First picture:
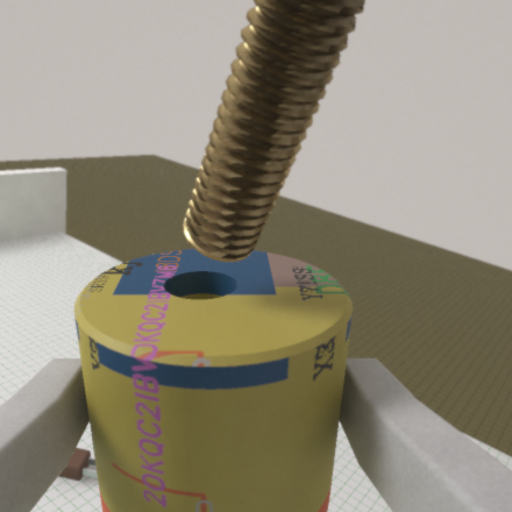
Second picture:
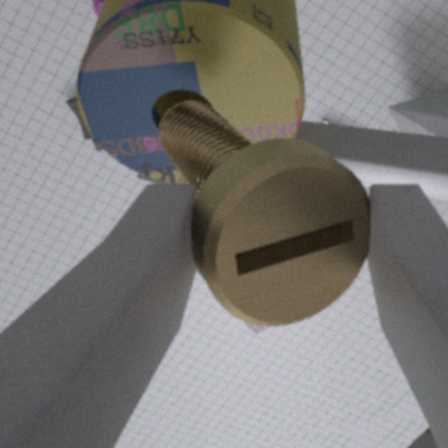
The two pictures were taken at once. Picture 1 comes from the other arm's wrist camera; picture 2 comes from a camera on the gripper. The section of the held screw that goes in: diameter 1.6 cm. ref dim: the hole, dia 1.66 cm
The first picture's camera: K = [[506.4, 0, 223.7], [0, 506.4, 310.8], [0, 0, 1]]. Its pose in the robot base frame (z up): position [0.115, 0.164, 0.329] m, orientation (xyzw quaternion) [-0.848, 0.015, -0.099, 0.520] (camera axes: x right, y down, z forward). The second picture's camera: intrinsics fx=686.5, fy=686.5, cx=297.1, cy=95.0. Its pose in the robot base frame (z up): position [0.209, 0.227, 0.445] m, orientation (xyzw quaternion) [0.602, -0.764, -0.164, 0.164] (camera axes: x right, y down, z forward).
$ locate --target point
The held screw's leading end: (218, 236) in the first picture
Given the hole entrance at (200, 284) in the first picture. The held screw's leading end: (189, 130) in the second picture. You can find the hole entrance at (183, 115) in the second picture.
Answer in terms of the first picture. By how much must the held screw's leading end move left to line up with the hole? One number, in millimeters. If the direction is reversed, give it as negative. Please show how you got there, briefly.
Tip at (218, 236), hole at (200, 284)
Gap along the axis ≈ 12.1 mm
Pushed straight in, it lands at (219, 290)
Its miss has a component of 18.2 px right
Scale that way ≈ 4.51 px/mm
Offset = 18.2 / 4.51 = 4.0 mm
So: 4.0
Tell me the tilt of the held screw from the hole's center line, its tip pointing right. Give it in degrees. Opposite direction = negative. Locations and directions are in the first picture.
-16
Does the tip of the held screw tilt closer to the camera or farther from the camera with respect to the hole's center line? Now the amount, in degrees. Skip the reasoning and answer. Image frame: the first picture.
24° farther
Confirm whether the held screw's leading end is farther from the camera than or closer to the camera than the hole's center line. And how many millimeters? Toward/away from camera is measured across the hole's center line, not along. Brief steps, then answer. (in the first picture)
The first picture: tip at (218, 236), hole at (200, 284)
The second picture: tip at (189, 130), hole at (183, 115)
Let g be the gap along the axis, d the offset away from the first picture's camera, and s the offset to the right in the first picture
s ≈ 4.0 mm
In the first picture it looks 9.9 mm out along the axis: 0.92 g + 0.38 d - 0.01 s = 9.9
In the second picture it looks 1.9 mm across the axis (right is positive): -0.95 d - 0.31 s = 1.9
Solving: g = 12.2 mm, d = -3.3 mm
So: 3.3 mm closer
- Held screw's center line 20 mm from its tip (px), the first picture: (249, 155)
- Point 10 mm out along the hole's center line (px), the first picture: (199, 241)
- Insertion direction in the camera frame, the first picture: [0.00, 0.90, 0.43]
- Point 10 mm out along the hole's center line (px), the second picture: (180, 139)
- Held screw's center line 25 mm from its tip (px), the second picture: (220, 163)
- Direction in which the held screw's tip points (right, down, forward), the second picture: [-0.40, -0.24, 0.88]
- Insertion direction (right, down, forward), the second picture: [-0.05, -0.58, 0.81]
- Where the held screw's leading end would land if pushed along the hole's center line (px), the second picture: (192, 101)
